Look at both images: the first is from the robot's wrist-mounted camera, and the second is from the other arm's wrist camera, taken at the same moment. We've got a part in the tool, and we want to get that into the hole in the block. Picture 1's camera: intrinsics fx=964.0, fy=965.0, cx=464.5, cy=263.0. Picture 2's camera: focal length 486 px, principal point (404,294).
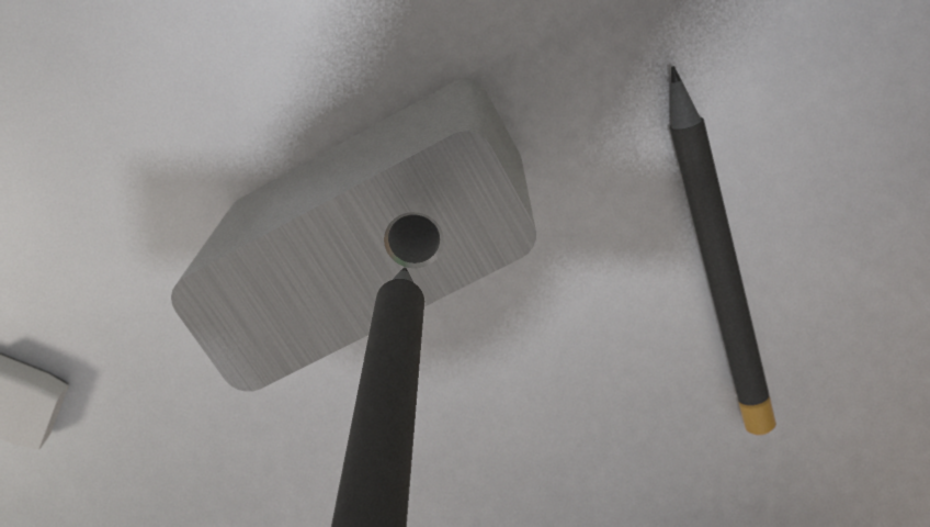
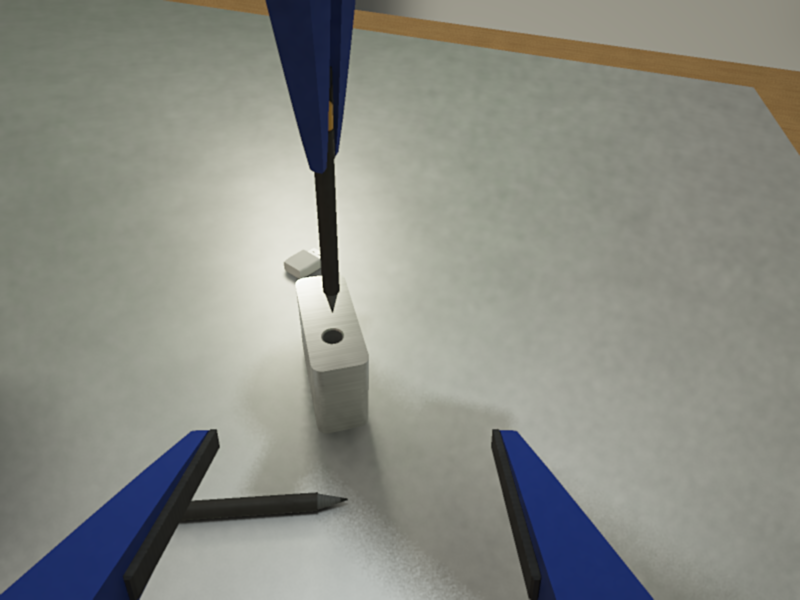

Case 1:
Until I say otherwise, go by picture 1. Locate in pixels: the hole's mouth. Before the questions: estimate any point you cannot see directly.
(413,240)

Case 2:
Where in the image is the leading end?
(404,269)

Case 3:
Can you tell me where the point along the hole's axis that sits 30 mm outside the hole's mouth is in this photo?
(405,300)

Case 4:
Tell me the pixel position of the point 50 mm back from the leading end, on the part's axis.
(386,404)

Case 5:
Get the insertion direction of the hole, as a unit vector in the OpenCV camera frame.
[0.00, -0.37, 0.93]

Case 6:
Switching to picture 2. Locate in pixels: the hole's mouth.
(332,335)

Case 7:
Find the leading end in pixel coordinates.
(332,312)

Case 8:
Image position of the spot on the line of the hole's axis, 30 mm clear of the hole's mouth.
(330,292)

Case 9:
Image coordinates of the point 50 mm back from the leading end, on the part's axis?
(327,229)

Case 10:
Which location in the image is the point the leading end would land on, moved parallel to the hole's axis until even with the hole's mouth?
(333,334)

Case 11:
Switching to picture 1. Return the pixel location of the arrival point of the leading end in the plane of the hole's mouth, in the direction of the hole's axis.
(409,239)

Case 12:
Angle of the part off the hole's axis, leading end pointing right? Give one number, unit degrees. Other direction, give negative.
-0.3

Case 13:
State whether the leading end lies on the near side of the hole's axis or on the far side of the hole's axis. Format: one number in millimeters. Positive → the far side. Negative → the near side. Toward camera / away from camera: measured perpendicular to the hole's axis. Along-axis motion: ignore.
-0.1

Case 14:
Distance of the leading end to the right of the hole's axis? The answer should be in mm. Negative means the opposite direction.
-1.0

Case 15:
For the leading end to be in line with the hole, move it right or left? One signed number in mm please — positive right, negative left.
1.0
